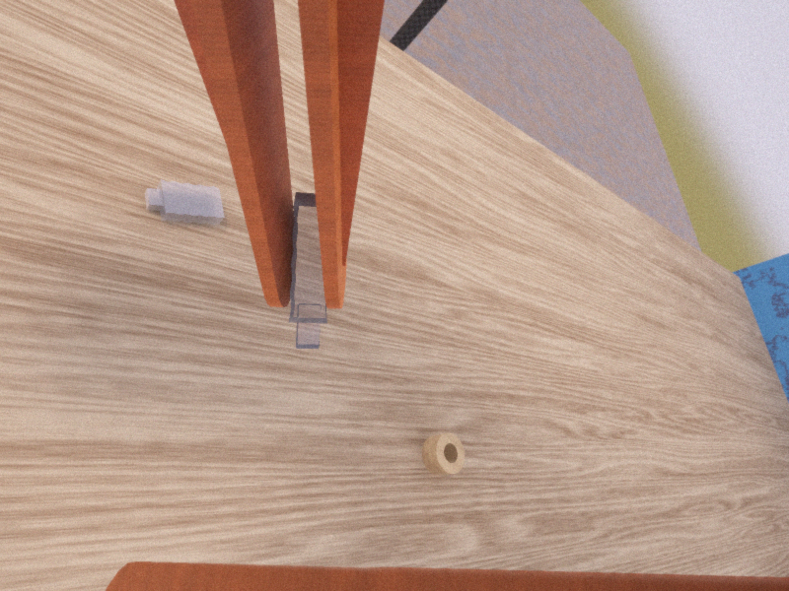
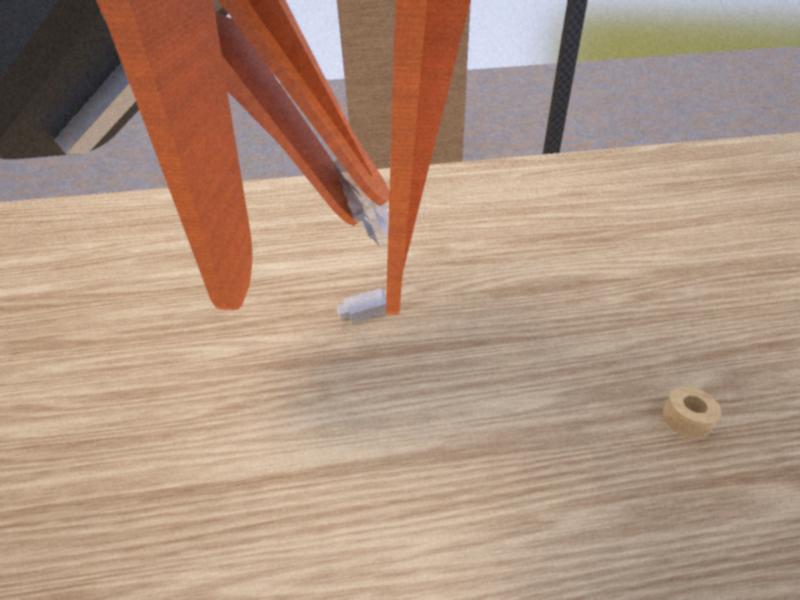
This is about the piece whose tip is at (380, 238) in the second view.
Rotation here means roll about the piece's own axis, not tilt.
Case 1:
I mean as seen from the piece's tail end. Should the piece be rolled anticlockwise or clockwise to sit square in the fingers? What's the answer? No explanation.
clockwise
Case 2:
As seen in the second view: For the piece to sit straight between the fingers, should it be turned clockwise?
no
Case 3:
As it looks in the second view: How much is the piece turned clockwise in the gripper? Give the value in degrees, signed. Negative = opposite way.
7.4
